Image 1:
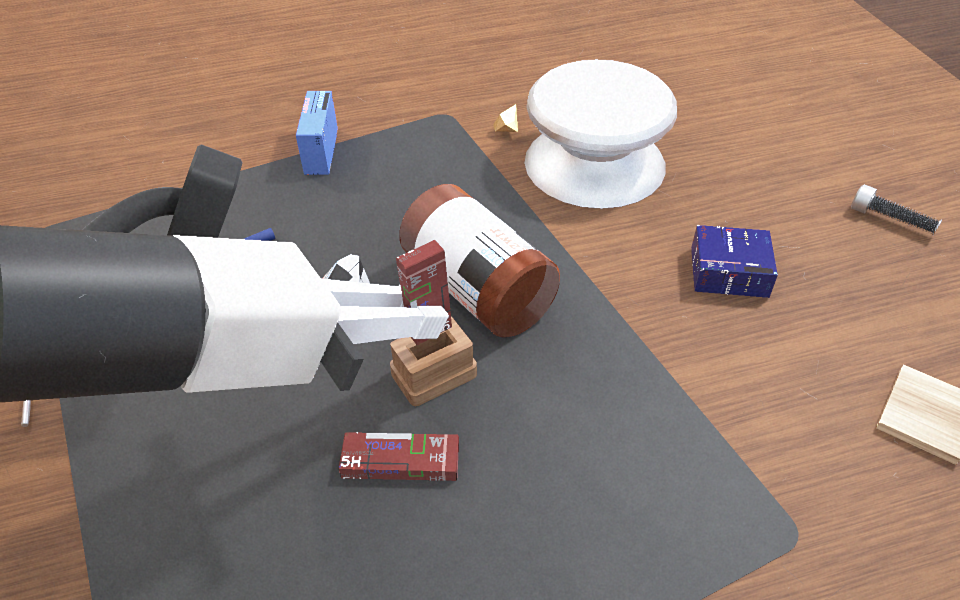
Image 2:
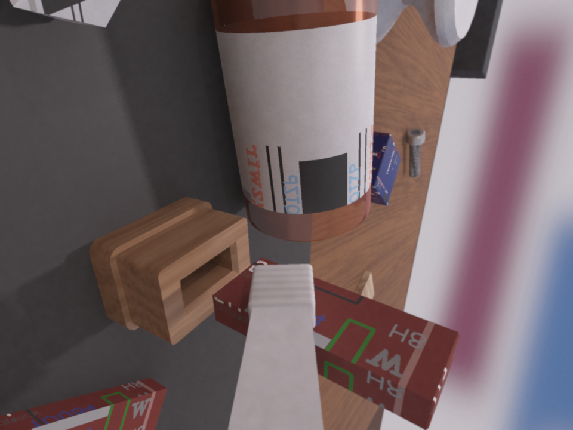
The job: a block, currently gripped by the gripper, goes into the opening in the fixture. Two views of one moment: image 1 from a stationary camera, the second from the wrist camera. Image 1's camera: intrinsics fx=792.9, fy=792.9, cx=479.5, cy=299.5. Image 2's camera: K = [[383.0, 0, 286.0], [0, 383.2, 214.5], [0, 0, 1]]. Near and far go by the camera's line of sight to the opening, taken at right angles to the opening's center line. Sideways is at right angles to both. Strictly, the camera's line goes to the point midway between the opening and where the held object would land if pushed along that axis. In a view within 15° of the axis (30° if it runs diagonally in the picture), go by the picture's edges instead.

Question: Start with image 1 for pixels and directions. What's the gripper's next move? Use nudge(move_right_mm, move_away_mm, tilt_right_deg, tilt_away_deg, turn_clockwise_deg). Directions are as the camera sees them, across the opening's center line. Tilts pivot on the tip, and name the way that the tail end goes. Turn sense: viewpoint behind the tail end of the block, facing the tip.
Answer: nudge(0.0, 0.0, 2, 2, 2)
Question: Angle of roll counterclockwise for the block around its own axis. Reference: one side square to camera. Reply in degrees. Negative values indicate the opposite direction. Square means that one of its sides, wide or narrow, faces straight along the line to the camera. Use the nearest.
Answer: 25
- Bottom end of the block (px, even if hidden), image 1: (430, 331)
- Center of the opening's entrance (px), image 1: (431, 343)
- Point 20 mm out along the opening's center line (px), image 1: (429, 320)
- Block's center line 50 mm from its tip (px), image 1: (422, 270)
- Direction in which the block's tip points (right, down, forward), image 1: [0.03, 0.66, 0.75]
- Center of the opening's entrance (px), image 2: (212, 276)
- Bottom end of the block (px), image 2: (238, 286)
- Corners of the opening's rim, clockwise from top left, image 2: (183, 282), (233, 247), (235, 271), (188, 309)
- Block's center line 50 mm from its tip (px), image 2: (393, 355)
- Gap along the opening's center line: 1.1 cm
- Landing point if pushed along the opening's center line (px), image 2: (212, 276)
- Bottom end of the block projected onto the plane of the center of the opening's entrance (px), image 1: (431, 343)
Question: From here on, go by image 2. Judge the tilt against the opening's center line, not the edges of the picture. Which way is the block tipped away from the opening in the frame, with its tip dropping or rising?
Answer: rising
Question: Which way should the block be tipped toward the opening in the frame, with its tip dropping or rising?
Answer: dropping
